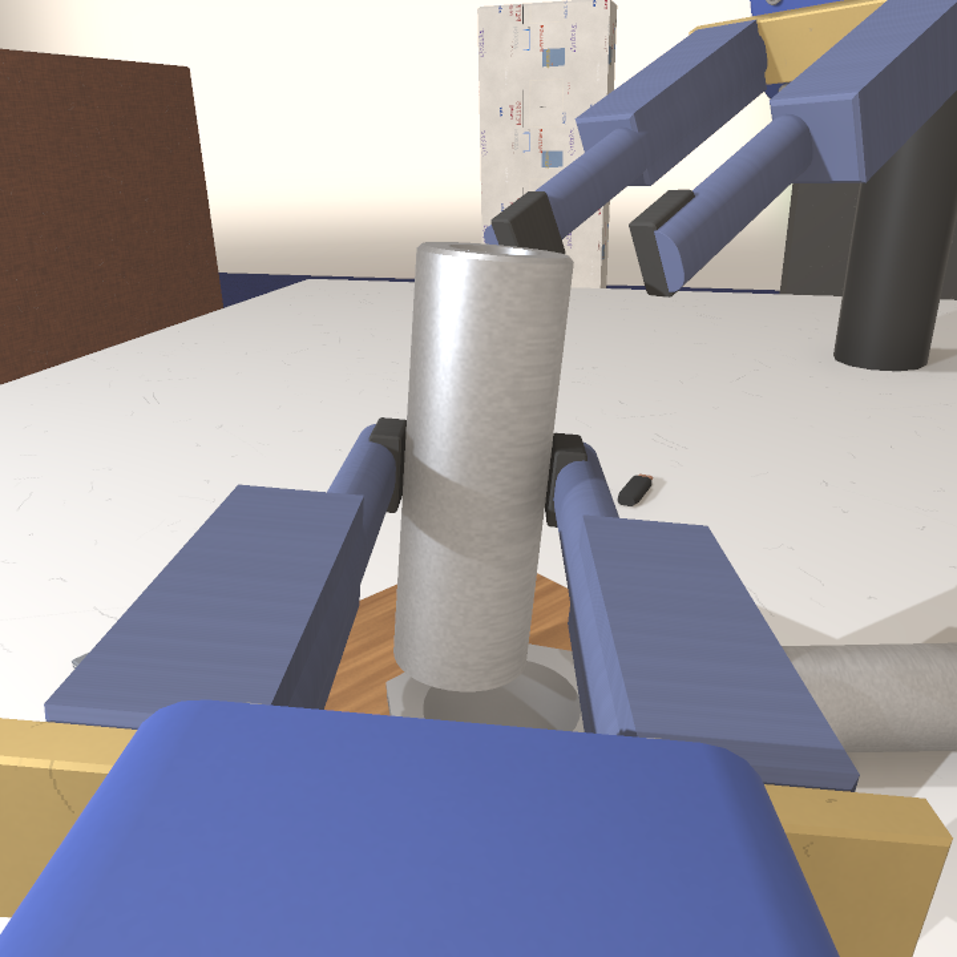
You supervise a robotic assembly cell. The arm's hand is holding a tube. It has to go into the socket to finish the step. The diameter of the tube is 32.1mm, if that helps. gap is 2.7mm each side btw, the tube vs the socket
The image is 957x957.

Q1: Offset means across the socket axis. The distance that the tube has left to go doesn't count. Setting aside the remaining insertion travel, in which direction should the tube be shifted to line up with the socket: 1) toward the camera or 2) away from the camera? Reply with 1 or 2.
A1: 1
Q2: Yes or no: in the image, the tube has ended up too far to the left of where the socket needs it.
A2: Yes
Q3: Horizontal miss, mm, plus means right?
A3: -9.7 mm
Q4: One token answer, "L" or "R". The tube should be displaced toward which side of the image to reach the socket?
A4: R
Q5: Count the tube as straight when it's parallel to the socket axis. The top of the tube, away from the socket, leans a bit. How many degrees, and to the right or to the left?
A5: 6° to the right
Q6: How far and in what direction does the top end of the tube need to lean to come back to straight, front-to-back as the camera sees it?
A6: 3° toward the camera
